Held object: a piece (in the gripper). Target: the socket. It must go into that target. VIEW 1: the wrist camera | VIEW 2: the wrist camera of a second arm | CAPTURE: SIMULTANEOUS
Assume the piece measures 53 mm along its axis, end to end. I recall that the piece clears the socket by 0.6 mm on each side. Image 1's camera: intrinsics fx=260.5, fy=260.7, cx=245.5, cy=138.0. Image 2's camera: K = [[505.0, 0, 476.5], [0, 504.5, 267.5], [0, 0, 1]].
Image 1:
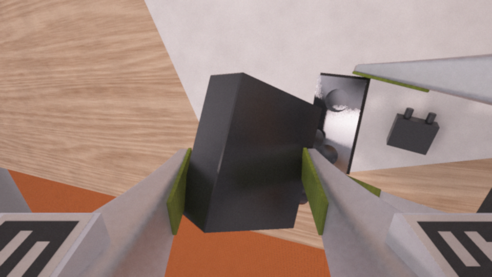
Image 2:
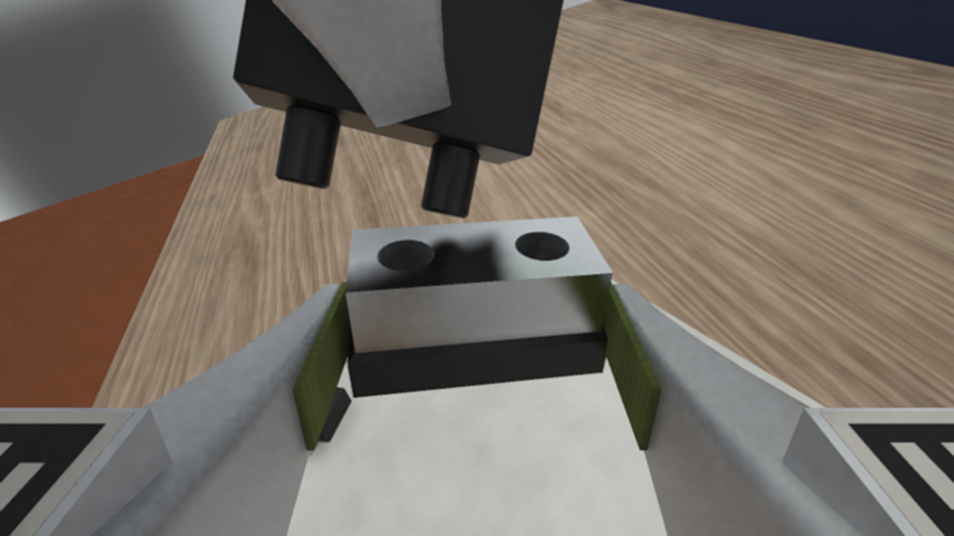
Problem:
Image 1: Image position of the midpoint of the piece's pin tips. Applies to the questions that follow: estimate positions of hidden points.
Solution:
[309, 166]
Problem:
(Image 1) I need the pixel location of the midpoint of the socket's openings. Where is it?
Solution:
[331, 128]
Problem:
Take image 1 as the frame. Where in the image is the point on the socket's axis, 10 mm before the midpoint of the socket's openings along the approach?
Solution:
[328, 132]
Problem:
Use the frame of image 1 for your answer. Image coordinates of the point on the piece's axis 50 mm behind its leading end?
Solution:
[214, 148]
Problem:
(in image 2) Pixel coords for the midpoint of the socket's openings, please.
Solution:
[475, 250]
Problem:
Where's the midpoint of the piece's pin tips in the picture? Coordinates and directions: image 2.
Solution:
[375, 199]
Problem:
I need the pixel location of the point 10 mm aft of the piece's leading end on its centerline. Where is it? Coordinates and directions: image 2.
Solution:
[386, 142]
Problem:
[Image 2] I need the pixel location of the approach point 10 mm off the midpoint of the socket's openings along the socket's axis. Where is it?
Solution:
[476, 200]
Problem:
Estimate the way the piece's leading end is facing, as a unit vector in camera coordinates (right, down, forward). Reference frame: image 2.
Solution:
[-0.20, 0.98, 0.07]
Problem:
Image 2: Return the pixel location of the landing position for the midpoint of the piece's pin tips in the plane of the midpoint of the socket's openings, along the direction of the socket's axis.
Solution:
[380, 239]
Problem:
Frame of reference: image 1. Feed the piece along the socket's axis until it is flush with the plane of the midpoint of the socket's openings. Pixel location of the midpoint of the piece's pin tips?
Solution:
[312, 161]
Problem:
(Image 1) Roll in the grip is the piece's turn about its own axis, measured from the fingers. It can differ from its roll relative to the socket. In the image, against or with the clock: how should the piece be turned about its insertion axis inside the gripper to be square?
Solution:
against the clock
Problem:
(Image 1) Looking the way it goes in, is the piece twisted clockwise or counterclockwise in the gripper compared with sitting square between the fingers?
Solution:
It's twisted clockwise in the gripper.
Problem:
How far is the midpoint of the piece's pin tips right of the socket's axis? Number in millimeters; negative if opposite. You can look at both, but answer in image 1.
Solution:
-7
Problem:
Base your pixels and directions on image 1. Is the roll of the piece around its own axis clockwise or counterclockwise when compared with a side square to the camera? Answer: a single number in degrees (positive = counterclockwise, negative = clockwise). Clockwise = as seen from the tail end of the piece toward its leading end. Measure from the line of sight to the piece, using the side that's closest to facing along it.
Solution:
-4
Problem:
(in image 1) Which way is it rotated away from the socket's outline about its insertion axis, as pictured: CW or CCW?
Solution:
CCW
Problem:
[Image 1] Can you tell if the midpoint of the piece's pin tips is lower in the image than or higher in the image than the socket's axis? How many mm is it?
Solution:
lower, 16 mm
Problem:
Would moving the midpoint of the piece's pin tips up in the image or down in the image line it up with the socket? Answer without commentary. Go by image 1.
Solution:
up
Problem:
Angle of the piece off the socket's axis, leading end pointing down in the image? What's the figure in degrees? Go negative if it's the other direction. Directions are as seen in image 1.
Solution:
18
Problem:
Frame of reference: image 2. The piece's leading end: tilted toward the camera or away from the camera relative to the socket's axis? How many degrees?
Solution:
toward, 30°
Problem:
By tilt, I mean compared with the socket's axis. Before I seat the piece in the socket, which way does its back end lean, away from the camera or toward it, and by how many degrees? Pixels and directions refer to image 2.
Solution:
Away from the camera, by 30 degrees.
